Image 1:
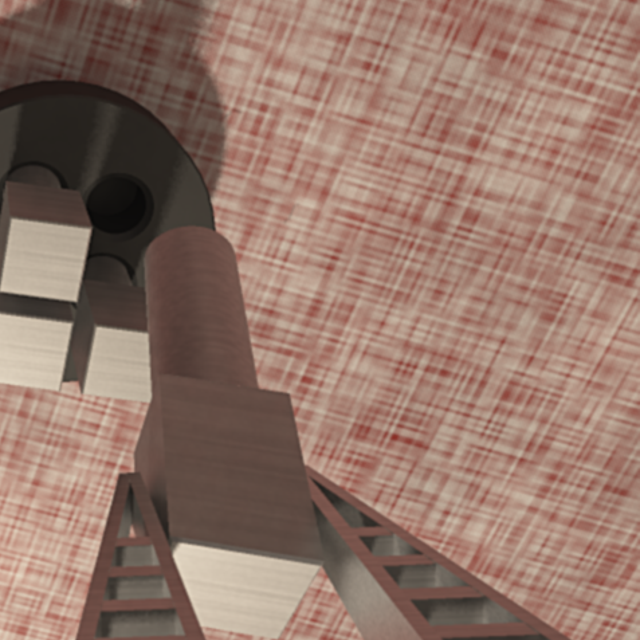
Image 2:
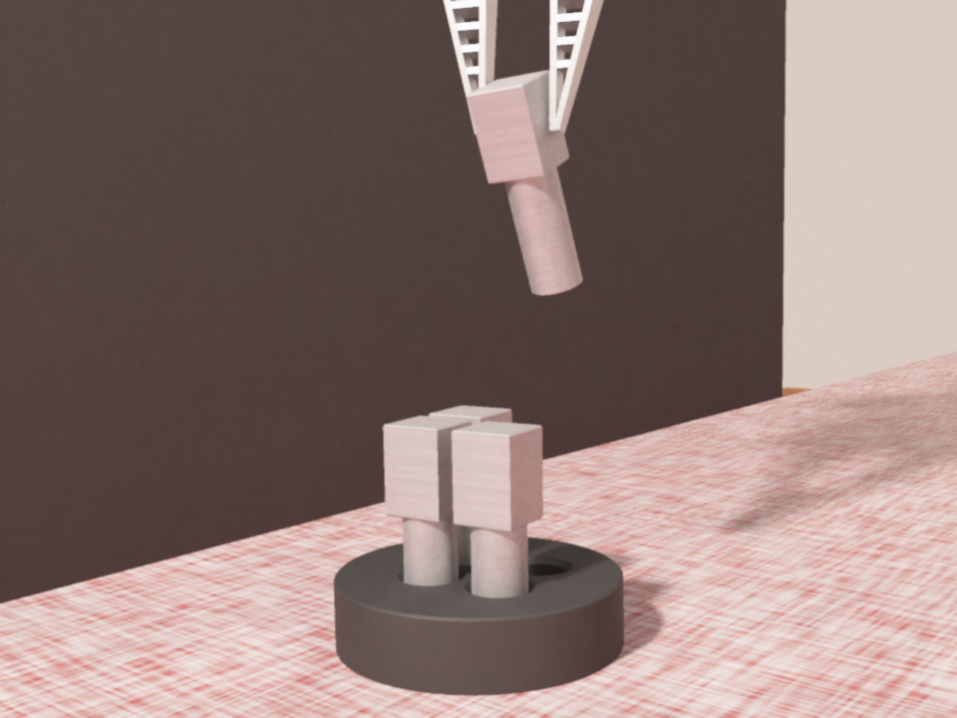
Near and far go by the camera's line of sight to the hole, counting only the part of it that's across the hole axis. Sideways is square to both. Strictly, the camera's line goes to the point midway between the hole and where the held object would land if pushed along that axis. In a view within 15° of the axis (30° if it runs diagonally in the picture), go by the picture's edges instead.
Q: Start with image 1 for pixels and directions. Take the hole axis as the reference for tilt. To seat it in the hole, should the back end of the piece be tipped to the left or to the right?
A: right

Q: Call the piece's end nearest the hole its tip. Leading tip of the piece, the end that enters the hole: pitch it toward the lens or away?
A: Away

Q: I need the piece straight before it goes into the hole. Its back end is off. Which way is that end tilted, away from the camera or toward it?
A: Away from the camera.

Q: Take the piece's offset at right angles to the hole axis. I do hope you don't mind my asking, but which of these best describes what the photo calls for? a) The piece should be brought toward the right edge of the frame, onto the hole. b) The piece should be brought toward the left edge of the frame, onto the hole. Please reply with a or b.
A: b

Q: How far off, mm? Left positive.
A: -10 mm

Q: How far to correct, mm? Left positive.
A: 10 mm

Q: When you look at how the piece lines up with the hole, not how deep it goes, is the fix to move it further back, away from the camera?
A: Yes

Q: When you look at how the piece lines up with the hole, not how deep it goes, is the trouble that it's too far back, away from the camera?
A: No
